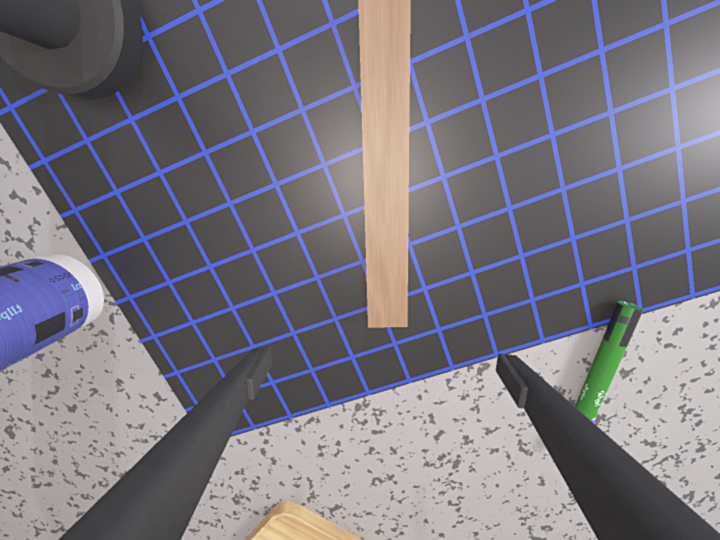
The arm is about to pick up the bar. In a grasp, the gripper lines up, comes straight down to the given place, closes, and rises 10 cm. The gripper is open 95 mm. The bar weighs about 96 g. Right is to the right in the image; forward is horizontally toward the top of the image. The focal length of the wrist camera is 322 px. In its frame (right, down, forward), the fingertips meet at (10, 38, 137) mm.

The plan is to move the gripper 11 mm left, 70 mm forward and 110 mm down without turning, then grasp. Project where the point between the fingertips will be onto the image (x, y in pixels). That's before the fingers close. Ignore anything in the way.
(364, 179)

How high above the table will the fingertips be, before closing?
10 mm

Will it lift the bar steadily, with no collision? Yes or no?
Yes
